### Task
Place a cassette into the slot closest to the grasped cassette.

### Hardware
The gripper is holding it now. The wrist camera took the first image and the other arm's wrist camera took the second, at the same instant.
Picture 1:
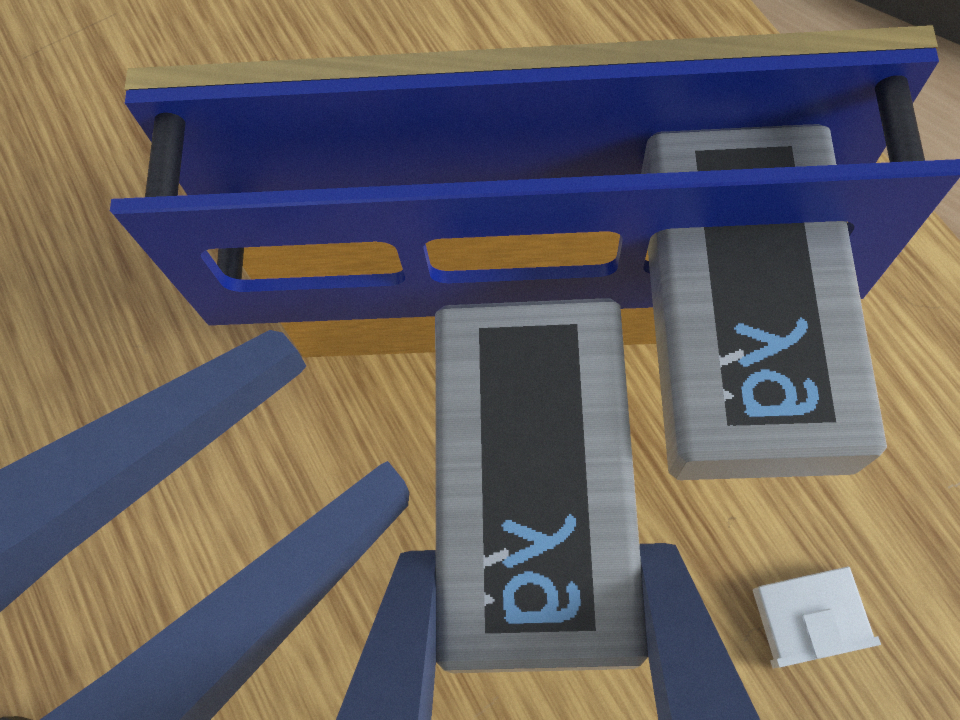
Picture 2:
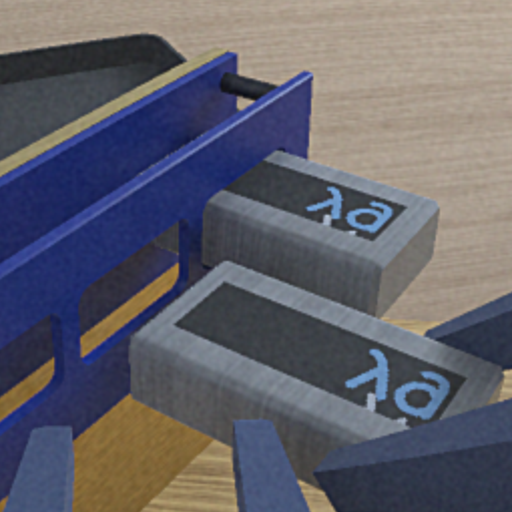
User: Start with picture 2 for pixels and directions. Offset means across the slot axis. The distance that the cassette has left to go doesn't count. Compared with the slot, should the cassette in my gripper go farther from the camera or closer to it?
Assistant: It should go closer to the camera.
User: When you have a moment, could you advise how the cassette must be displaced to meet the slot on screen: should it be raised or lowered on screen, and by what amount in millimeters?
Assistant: Raised, 3.4 mm
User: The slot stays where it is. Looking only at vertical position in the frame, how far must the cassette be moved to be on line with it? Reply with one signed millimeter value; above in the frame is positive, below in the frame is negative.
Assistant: +3.4 mm
